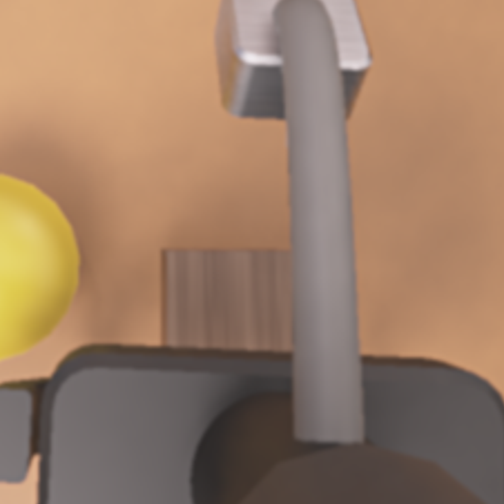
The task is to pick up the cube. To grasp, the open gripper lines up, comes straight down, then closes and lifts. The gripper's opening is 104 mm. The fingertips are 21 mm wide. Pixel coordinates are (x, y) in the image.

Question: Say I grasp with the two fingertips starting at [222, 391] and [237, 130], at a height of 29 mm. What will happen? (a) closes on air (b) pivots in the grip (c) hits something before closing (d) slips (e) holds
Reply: e
